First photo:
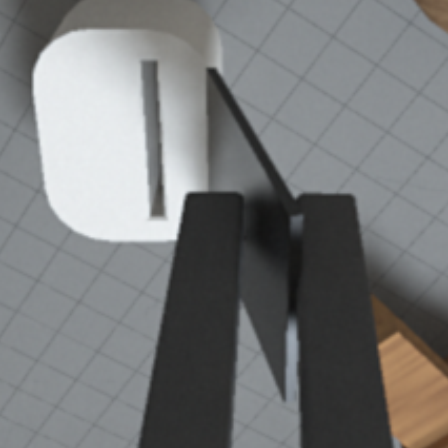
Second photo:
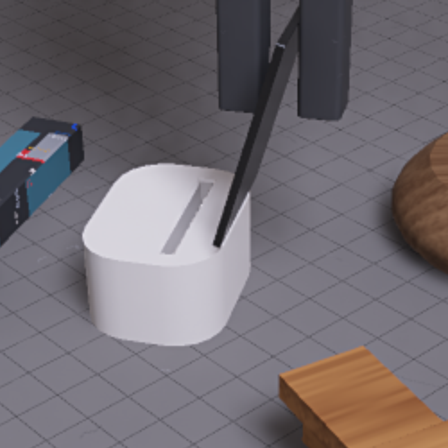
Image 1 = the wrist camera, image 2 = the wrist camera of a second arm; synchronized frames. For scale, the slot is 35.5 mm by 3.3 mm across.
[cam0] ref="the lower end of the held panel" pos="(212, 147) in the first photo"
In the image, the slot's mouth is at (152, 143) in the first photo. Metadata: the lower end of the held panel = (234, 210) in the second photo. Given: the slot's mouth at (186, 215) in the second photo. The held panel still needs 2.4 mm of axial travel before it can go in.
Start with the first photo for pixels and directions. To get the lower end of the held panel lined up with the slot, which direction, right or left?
left
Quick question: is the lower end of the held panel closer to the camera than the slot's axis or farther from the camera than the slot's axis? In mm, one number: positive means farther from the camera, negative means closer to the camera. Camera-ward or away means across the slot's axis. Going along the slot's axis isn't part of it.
-3.2
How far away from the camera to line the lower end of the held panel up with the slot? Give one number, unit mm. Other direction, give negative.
3.2
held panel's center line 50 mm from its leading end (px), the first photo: (286, 299)
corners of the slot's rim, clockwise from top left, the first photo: (139, 60), (156, 61), (164, 218), (149, 218)
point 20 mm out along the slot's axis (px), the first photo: (138, 194)
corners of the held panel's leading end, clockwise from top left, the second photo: (248, 175), (256, 178), (219, 249), (211, 245)
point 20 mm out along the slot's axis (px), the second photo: (183, 141)
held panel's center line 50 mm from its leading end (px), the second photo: (294, 27)
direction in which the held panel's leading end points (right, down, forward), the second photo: [-0.23, 0.69, 0.68]
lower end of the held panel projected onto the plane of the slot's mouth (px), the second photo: (234, 219)
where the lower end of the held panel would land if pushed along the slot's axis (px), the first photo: (213, 141)
